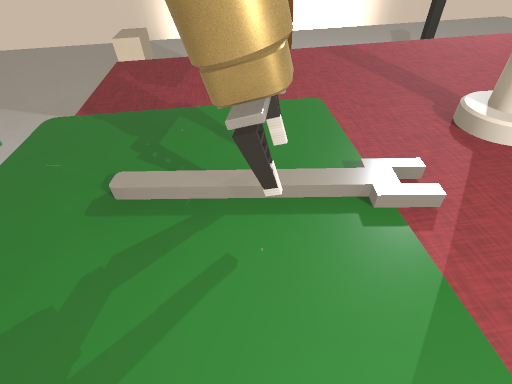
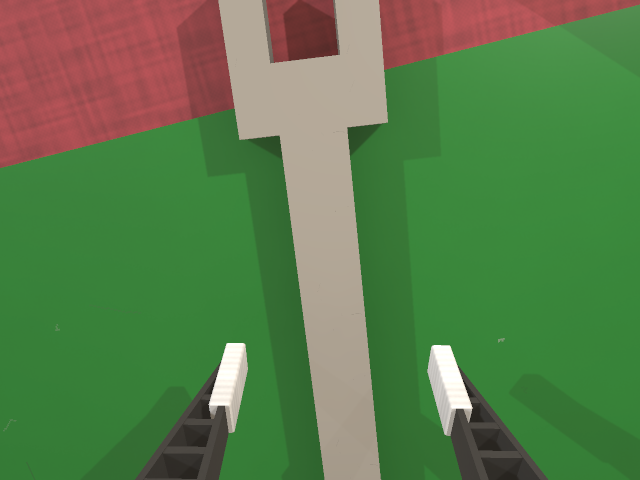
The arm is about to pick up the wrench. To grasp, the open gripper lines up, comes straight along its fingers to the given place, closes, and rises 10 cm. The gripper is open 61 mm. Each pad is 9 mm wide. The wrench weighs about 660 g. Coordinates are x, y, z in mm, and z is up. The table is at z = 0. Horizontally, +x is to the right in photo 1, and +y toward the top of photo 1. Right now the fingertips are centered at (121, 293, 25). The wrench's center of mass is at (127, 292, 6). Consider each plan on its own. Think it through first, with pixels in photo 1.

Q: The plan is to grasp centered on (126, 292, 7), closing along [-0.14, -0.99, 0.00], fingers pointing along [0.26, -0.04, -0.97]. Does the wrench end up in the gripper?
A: Open fingertips: (280, 207) and (285, 161)
Their height above the table: 7 mm
Way in: clear.
The fingers overlap it by 7 mm from their tips.
Width at the pads: 22 mm
Once gripped, the pads press on it about 5° from head-on.
Weight: about 660 g
Center of mass: (283, 182)
The pads can hold that.
Answer: Yes.

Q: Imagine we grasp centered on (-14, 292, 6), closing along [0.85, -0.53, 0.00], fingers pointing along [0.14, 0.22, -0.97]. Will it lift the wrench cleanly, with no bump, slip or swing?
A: Open fingertips: (95, 177) and (141, 200)
Their height above the table: 6 mm
Way in: clear.
The fingers overlap it by 8 mm from their tips.
They only catch its edge, so the first finger pushes it aside.
Answer: No

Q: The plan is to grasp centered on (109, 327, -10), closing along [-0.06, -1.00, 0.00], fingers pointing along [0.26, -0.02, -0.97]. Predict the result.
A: Open fingertips: (260, 194) and (263, 156)
Their height above the table: -10 mm
Way in: a finger hits the wrench at (245, 175).
Answer: A finger hits the wrench on the way in.
